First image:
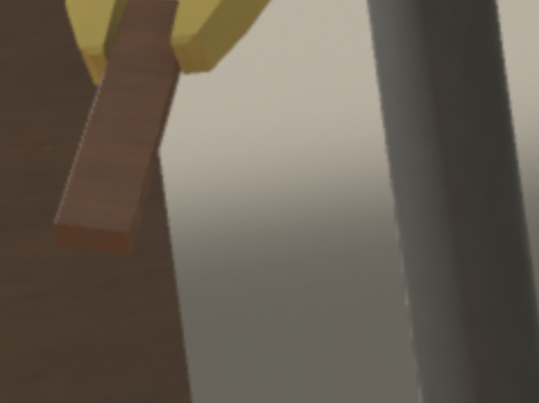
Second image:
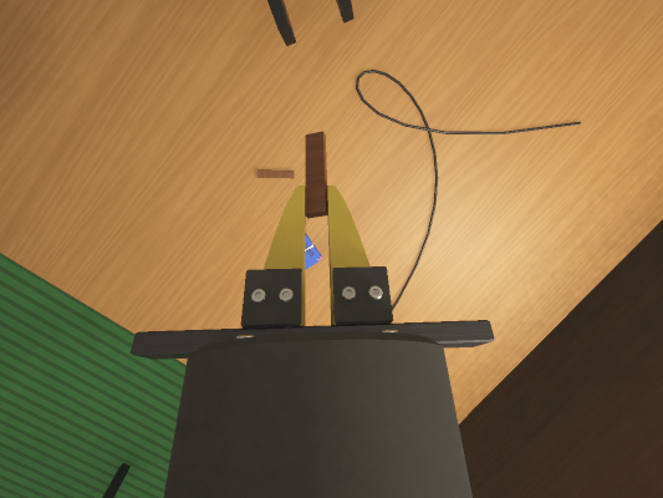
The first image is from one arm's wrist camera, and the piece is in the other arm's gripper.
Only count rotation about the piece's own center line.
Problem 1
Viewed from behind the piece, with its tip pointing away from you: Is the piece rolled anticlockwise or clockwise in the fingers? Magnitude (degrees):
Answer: 16° anticlockwise
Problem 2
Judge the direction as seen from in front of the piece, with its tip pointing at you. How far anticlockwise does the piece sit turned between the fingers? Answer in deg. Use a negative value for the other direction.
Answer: -16
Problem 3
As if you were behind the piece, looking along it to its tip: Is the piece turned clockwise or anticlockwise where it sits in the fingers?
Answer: anticlockwise
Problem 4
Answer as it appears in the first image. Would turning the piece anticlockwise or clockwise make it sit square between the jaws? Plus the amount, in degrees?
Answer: 16° anticlockwise
